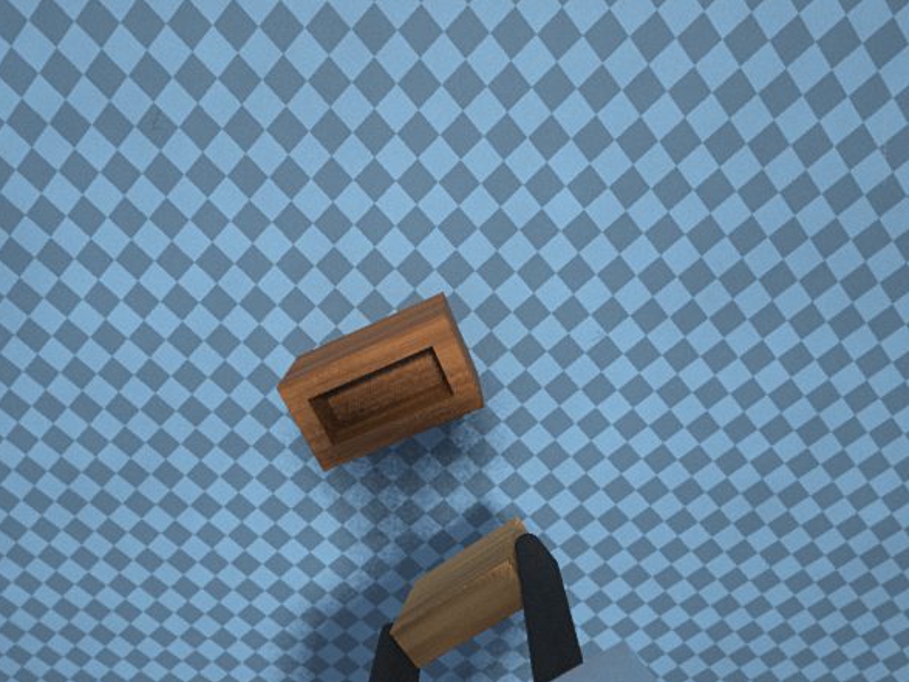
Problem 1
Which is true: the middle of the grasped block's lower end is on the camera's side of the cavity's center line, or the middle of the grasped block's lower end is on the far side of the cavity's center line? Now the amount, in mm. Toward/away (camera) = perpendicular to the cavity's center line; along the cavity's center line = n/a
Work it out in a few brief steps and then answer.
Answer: Leading end at (477, 564), cavity at (380, 397)
Gap along the axis ≈ 25.2 mm
Pushed straight in, it lands at (471, 514)
Its miss has a component of 115.4 px away from the camera
Scale that way ≈ 3.2 px/mm
Offset = 115.4 / 3.2 = 36.1 mm
So: far side, 36.1 mm

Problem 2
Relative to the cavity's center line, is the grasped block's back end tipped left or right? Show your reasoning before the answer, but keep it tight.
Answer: Leading end at (477, 564)
20 mm back along its center line: (465, 601)
If it were straight, that would be at (483, 615)
The difference has a component of 17.6 px left
At about 4.39 px/mm, that's 17.6 / 4.39 = 4.0 mm
Its back end leans asin(4.0 / 20) = 12° that way, so its leading end points right
So: left

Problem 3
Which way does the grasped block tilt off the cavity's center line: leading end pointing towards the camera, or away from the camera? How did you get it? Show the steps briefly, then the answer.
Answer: Leading end at (477, 564)
20 mm back along its center line: (465, 601)
If it were straight, that would be at (483, 615)
The difference has a component of 12.4 px towards the camera
At about 3.53 px/mm, that's 12.4 / 3.53 = 3.5 mm
Its back end leans asin(3.5 / 20) = 10° that way, so its leading end points away from the camera
So: away

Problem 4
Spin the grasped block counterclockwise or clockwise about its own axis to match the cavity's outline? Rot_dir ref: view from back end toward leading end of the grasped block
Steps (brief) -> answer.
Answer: Across its leading end, its midline runs from (465, 548) to (489, 580)
Matched to the cavity, that would run from (469, 546) to (484, 583)
So it's rolled about 15° counterclockwise
So: clockwise
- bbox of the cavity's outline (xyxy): [307, 345, 455, 446]
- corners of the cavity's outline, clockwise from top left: (307, 399), (432, 345), (455, 396), (332, 446)
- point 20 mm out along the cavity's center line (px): (374, 426)
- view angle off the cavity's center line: 21°
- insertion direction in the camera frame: [0.02, -0.42, 0.91]
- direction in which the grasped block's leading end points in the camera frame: [0.22, -0.24, 0.95]
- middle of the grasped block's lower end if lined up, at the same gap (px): (372, 434)
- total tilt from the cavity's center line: 15°
